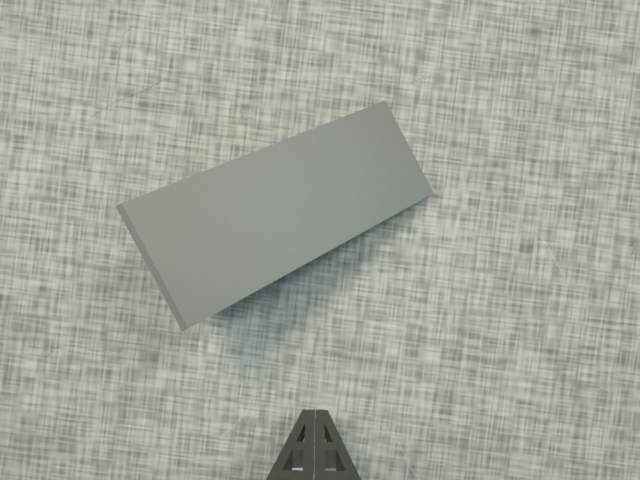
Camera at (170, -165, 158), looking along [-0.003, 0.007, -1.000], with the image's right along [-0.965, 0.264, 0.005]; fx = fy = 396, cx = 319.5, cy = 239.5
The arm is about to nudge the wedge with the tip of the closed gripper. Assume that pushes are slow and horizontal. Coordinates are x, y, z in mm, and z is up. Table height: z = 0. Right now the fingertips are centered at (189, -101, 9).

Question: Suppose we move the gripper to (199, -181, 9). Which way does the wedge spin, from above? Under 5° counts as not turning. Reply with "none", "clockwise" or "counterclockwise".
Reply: clockwise
